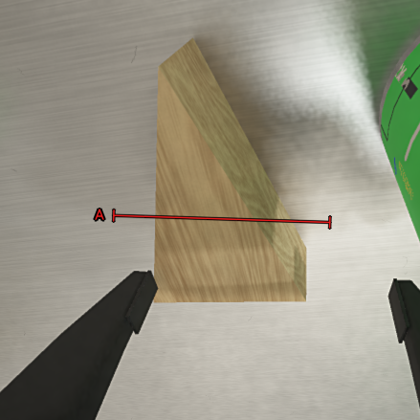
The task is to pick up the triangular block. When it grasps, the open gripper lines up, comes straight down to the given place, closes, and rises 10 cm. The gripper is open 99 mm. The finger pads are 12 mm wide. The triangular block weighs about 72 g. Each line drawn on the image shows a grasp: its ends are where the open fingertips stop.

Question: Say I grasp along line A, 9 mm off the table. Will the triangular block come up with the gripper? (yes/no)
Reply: yes
